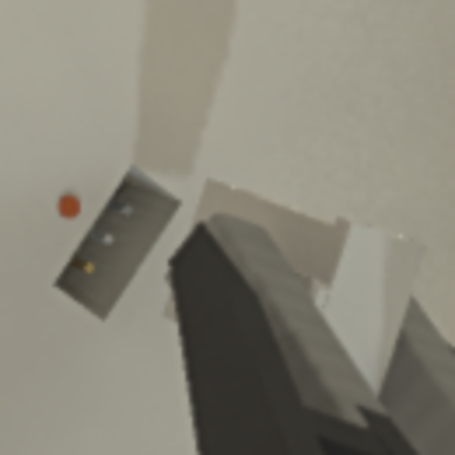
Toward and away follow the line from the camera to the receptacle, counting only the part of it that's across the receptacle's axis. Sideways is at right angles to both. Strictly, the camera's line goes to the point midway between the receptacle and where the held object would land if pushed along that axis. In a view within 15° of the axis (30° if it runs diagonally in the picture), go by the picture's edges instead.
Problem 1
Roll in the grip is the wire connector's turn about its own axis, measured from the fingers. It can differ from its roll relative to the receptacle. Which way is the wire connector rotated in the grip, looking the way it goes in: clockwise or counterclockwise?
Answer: counterclockwise
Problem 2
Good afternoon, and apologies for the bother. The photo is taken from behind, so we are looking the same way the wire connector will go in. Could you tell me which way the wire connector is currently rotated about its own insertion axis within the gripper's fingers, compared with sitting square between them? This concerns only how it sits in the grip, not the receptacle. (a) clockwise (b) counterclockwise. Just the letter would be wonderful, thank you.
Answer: b
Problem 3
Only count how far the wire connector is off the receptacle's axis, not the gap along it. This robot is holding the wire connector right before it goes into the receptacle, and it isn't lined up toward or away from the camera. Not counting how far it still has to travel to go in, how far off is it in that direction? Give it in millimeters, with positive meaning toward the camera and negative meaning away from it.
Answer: -4.0 mm
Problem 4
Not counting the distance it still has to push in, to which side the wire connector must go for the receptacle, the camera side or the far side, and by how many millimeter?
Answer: To the camera side, 4.0 mm.
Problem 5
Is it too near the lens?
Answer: No
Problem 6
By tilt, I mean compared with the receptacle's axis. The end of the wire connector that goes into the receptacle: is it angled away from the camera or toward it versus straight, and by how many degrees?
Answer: Away from the camera, 5.3°
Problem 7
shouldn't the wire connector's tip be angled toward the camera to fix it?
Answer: yes
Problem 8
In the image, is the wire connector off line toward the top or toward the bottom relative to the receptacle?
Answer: Toward the top
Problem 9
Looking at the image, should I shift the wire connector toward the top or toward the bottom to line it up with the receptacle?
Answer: Shift it toward the bottom of the image.
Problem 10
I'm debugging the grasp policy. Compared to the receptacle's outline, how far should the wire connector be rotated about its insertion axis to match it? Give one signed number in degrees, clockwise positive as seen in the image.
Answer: 17.6°
